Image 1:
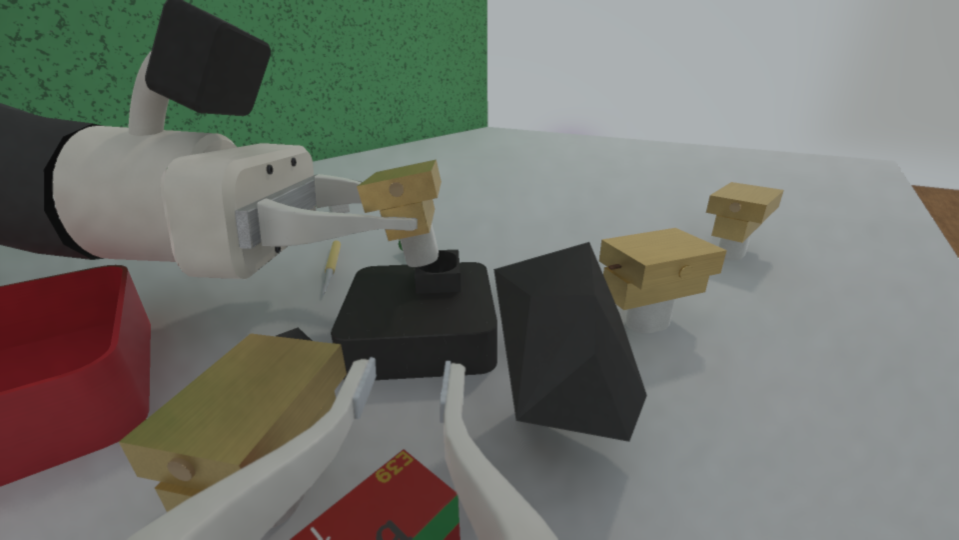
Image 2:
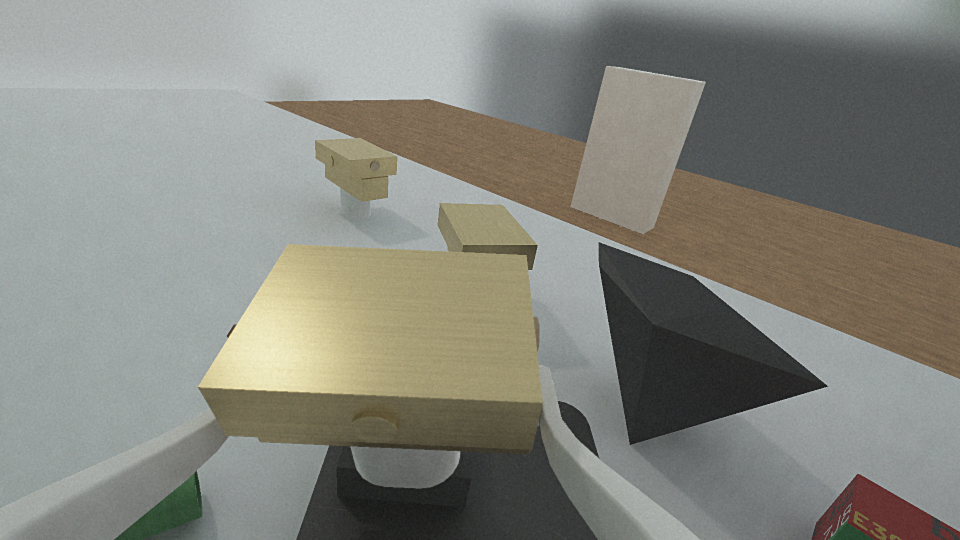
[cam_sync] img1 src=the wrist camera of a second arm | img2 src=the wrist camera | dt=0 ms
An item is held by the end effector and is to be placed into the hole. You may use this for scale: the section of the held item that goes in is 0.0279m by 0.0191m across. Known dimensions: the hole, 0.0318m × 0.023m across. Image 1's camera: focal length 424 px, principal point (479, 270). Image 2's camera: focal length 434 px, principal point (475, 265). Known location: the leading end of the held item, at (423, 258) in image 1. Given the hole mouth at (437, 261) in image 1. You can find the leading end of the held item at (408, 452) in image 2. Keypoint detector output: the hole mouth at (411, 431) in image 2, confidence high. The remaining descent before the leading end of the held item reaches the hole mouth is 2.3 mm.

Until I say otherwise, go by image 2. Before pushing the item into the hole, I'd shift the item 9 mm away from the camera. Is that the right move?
Not yet. Swing the item's top 6° right and 10° away from the camera, pivoting on its bottom. Then make that move, and guide it straight in.

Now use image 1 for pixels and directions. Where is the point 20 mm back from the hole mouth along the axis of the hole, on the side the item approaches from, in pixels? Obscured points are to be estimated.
(436, 230)

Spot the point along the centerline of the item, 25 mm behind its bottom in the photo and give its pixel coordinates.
(412, 218)

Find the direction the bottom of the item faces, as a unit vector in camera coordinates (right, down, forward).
[0.19, 0.92, 0.35]

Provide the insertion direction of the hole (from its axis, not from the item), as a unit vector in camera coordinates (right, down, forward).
[0.01, 0.90, 0.44]

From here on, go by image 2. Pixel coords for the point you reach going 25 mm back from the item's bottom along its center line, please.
(401, 396)

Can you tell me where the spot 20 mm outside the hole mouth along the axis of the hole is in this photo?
(416, 379)

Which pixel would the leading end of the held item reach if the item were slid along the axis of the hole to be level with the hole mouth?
(407, 458)

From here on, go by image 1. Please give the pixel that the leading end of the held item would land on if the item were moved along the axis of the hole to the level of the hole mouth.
(423, 262)
